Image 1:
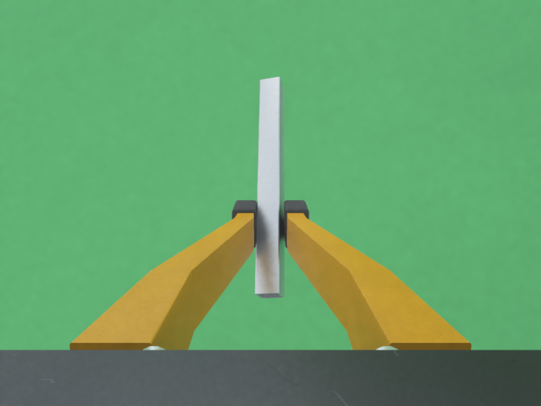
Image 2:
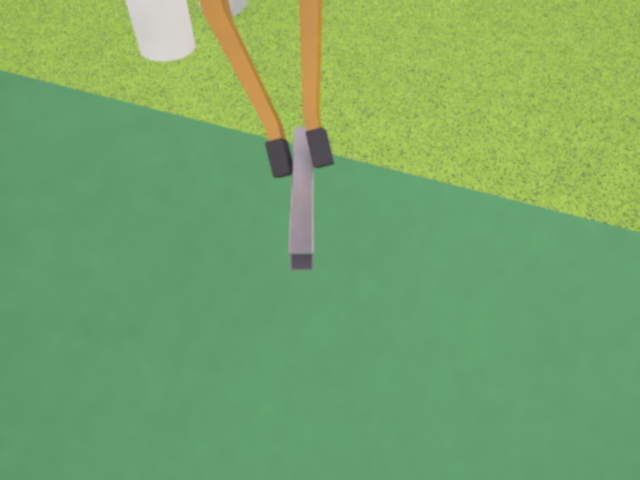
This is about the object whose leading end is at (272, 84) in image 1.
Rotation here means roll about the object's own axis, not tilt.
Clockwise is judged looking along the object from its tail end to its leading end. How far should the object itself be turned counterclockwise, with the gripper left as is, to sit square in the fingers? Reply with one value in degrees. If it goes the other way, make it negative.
-15
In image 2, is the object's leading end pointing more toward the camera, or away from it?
Toward
